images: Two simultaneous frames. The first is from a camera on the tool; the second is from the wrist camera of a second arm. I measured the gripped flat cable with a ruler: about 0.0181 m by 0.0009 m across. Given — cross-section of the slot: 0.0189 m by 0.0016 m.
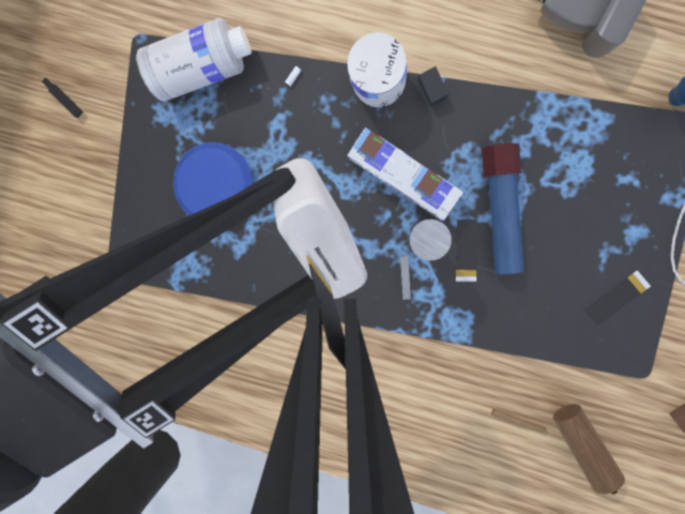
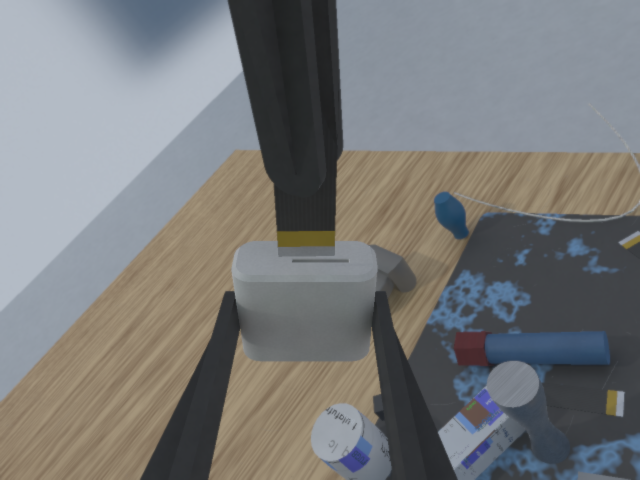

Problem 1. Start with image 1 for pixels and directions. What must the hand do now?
Move the gripped flat cable 3.9 mm right and 3.6 mm away from the camera. Then push it straight in.
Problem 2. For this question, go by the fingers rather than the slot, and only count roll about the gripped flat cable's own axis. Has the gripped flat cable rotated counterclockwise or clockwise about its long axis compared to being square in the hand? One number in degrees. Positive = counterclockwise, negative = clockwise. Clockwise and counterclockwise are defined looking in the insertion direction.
+26
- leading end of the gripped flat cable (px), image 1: (317, 266)
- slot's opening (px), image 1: (327, 265)
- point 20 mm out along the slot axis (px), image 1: (335, 294)
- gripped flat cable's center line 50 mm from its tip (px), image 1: (340, 353)
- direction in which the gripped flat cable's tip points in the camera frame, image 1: [-0.18, -0.54, 0.82]
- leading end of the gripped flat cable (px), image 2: (306, 255)
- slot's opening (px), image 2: (320, 260)
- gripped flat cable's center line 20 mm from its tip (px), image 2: (305, 203)
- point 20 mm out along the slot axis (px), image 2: (320, 210)
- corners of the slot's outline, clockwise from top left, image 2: (292, 259), (348, 259), (348, 262), (292, 262)
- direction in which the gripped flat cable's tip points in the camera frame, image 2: [0.00, 0.78, 0.62]
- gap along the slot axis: 4.5 mm
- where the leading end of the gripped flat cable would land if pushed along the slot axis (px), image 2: (306, 266)
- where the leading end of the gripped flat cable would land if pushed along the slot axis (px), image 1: (315, 260)
